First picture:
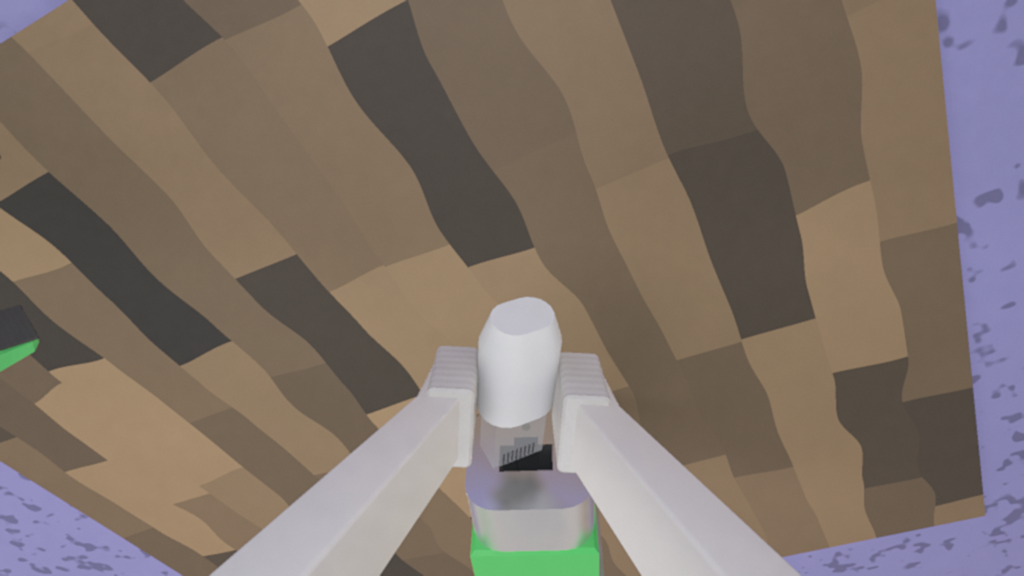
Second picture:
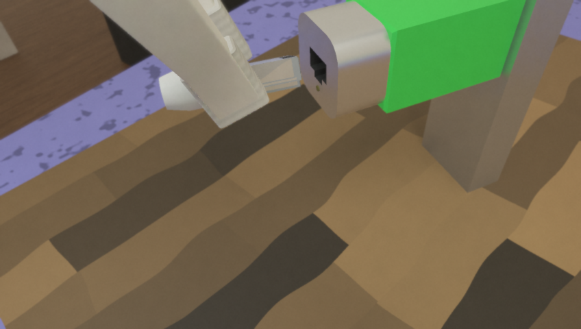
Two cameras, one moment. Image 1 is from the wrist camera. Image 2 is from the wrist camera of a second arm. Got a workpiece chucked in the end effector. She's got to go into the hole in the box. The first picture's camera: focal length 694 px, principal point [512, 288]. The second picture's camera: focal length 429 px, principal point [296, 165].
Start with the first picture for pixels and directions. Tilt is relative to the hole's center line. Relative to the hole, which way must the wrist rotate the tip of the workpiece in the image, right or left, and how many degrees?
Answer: Right, 8 degrees
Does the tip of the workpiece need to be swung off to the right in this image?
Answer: Yes.
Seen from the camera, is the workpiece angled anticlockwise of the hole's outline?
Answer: Yes
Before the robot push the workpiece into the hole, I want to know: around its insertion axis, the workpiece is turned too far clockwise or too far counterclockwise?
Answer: Too far counterclockwise
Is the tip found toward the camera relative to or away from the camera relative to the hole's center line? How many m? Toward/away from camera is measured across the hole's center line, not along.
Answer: 0.003 m toward
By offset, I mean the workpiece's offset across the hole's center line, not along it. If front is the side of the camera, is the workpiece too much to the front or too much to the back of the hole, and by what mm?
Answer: Too much to the front, 3 mm.
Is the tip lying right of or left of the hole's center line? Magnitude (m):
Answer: 0.003 m left
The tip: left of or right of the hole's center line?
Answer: left
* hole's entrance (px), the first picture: [525, 457]
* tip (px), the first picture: [510, 448]
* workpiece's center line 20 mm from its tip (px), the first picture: [516, 385]
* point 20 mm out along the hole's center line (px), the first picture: [519, 400]
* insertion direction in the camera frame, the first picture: [0.08, 0.76, 0.65]
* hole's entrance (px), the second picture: [317, 65]
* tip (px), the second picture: [296, 67]
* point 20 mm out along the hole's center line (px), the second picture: [257, 82]
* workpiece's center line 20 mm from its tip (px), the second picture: [229, 80]
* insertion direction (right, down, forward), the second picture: [0.92, -0.31, 0.24]
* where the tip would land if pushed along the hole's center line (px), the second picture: [321, 60]
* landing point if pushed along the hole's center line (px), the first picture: [513, 470]
